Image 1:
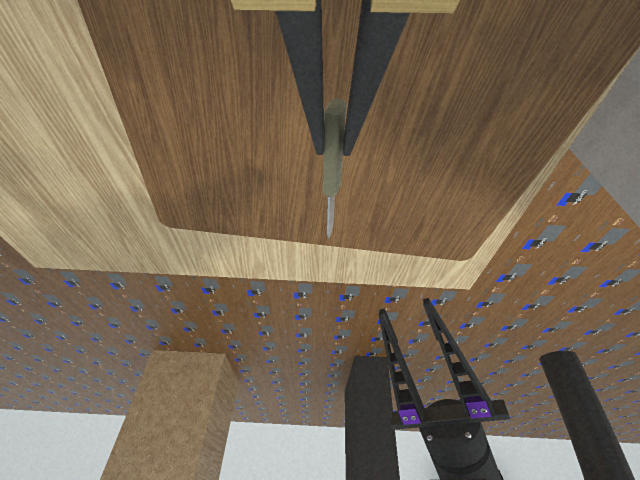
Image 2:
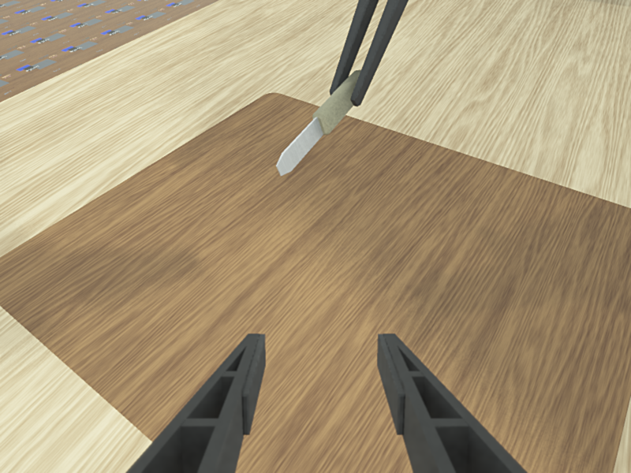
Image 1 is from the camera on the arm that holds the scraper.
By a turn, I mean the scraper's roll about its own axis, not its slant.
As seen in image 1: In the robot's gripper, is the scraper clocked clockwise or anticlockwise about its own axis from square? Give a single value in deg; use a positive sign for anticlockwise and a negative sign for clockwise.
-17.2

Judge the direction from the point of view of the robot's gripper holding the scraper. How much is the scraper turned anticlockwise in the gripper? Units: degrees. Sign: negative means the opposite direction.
-17.2
